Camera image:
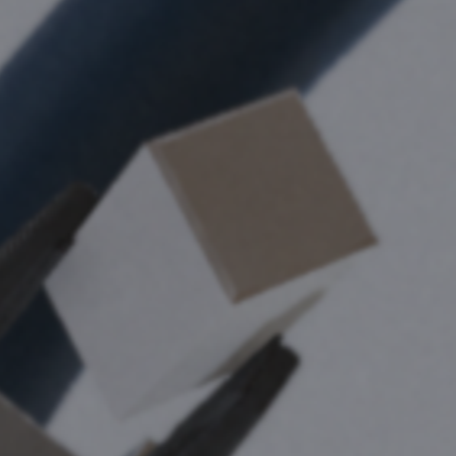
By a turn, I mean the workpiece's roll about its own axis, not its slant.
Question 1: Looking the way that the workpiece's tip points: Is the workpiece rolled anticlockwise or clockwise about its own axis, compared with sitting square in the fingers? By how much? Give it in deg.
27° anticlockwise
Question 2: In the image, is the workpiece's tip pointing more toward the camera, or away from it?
Toward
